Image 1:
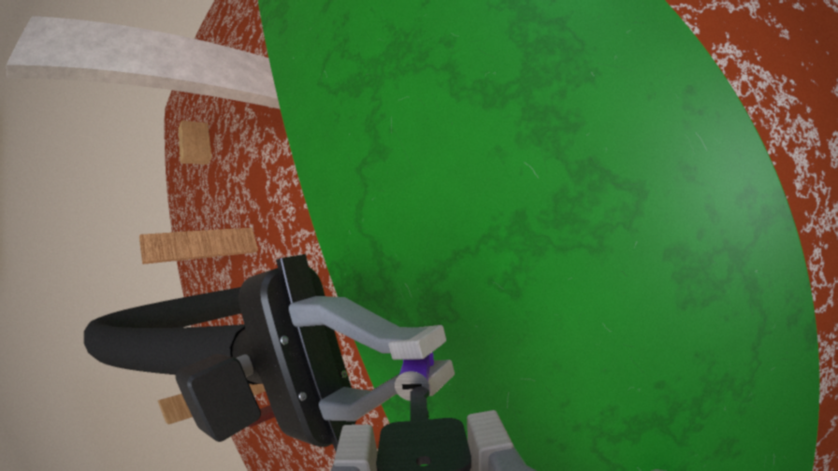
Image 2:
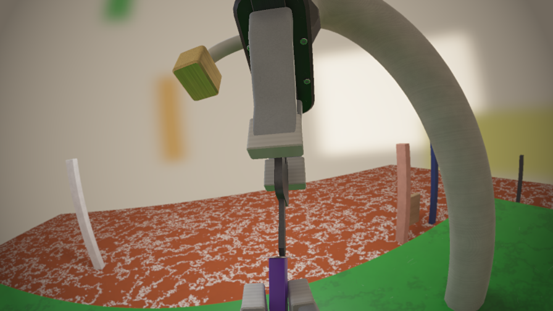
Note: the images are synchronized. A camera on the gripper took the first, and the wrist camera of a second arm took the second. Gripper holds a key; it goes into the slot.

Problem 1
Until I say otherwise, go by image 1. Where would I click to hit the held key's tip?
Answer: (420, 389)

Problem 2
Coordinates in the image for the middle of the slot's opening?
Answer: (411, 386)

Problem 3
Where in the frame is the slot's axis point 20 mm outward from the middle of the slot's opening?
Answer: (405, 415)

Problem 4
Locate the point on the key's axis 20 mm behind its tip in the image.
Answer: (421, 418)

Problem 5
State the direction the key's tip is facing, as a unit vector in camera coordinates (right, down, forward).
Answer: [-0.01, -0.05, 1.00]

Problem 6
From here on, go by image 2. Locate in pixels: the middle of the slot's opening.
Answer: (278, 257)

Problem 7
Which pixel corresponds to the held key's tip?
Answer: (282, 256)

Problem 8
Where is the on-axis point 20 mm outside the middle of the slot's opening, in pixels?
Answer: (277, 206)

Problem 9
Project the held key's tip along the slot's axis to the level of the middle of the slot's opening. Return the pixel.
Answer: (282, 256)

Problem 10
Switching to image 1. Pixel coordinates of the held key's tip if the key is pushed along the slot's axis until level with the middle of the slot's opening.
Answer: (420, 388)

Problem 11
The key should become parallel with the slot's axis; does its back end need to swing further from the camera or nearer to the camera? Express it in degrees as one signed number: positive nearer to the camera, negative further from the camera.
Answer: -1.3

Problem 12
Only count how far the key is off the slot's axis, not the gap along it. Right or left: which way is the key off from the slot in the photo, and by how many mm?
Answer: Right, 3.1 mm

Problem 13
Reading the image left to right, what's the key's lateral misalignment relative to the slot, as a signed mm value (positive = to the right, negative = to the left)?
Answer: +3.1 mm

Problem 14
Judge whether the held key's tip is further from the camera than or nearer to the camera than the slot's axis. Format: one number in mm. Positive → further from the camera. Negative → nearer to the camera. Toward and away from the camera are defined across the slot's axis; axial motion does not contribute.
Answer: 0.3

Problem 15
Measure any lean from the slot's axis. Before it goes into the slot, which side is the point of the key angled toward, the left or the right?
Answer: It's angled toward the left.

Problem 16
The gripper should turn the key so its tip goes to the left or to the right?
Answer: So the tip goes to the right.
